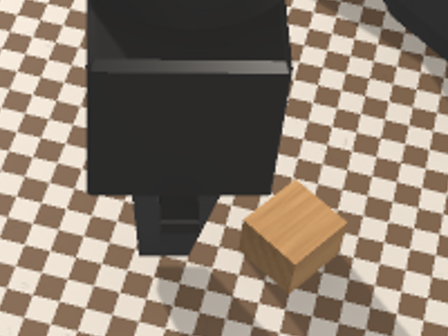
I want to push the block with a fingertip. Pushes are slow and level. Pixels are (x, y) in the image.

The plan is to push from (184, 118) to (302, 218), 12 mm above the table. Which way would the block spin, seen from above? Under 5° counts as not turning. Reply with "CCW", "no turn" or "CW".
CW
